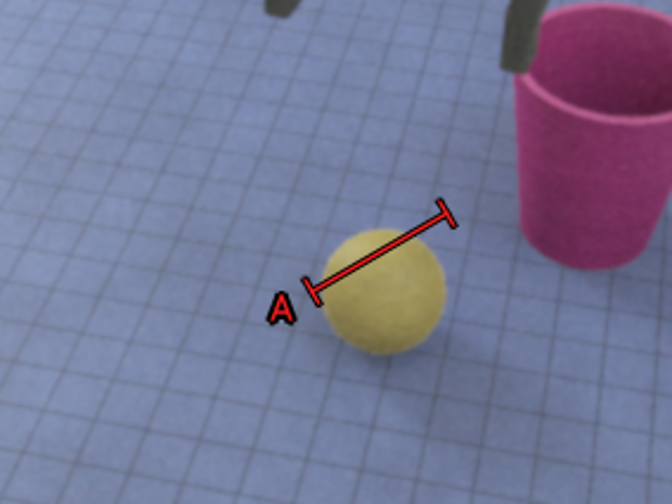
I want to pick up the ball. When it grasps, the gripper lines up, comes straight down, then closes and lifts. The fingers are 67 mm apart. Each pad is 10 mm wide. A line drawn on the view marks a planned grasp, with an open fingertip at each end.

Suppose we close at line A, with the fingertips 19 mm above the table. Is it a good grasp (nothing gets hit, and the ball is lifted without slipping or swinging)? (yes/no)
no
